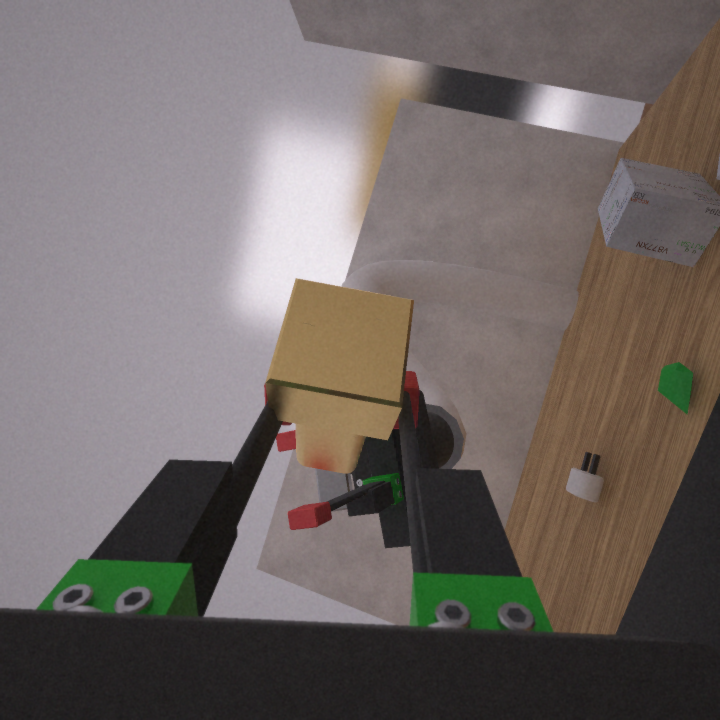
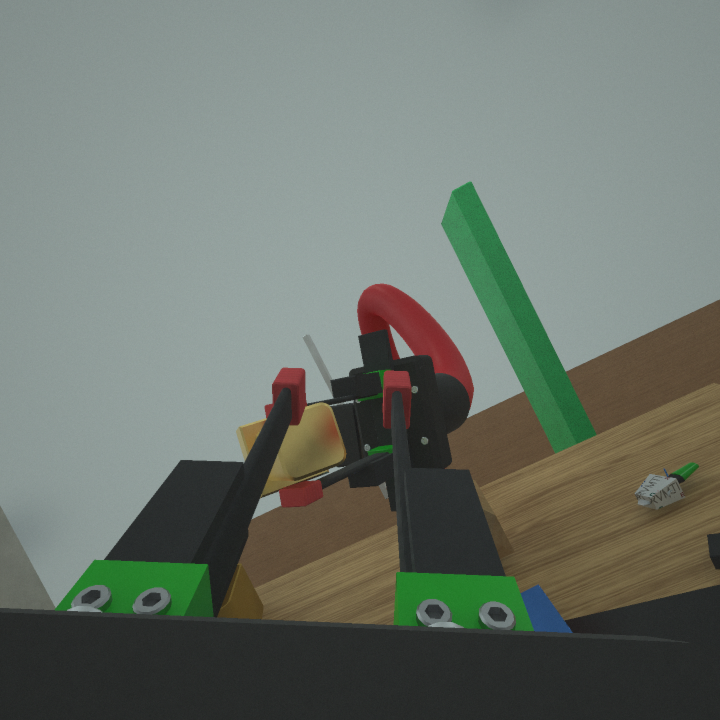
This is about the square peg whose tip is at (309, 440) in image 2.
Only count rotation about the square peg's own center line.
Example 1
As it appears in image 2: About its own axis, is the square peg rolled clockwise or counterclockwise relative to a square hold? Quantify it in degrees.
6° counterclockwise
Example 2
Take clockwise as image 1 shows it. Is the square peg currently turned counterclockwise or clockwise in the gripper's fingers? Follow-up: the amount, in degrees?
6° clockwise
